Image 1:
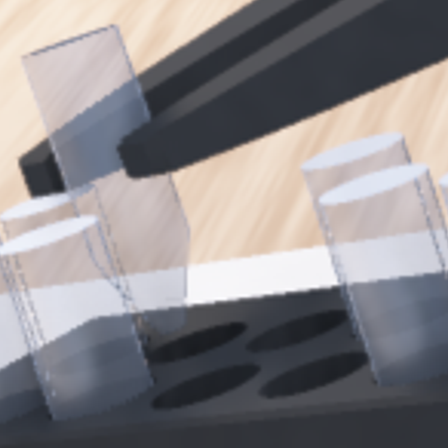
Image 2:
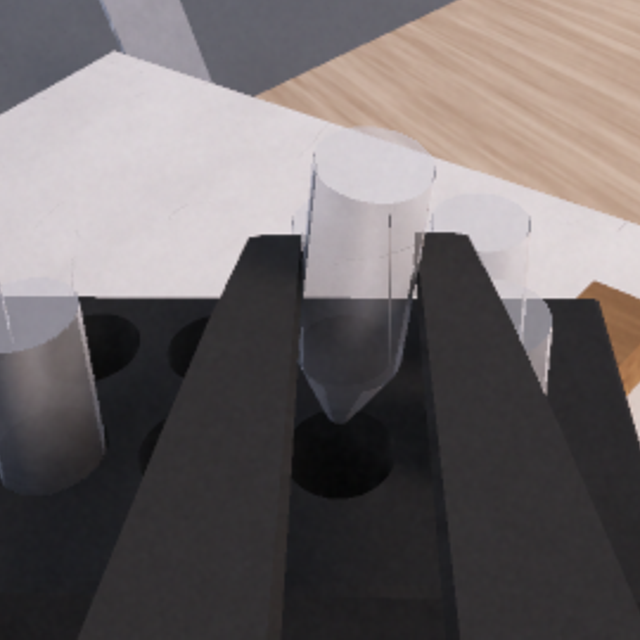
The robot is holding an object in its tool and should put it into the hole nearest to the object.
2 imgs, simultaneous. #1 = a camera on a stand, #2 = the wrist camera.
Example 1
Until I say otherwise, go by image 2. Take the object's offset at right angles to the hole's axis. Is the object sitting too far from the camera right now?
Yes
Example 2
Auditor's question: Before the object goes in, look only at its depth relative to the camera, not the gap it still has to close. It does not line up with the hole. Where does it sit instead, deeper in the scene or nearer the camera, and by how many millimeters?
Deeper in the scene, 3.8 mm
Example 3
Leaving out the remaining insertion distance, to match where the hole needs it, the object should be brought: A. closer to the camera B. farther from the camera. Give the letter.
A
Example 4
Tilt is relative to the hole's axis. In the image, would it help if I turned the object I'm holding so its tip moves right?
Yes
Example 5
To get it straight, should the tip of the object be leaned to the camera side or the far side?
Lean it 6° to the camera side.
